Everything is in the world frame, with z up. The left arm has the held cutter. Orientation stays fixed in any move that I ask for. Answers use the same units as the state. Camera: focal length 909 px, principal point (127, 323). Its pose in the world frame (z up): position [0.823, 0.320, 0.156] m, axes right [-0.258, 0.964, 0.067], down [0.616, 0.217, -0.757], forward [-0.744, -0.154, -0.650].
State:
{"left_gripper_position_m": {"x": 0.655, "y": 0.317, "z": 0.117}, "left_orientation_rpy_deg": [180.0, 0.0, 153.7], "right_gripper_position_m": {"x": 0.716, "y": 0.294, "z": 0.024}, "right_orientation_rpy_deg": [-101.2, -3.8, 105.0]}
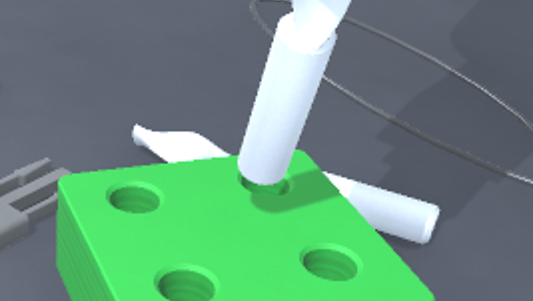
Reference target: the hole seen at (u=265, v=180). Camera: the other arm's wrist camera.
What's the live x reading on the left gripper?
0.655 m
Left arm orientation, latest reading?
[180.0, 0.0, 153.7]
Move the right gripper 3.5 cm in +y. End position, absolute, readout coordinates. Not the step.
{"x": 0.716, "y": 0.329, "z": 0.024}
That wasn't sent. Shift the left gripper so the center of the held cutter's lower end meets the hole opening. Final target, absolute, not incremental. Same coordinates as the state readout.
{"x": 0.636, "y": 0.318, "z": 0.103}
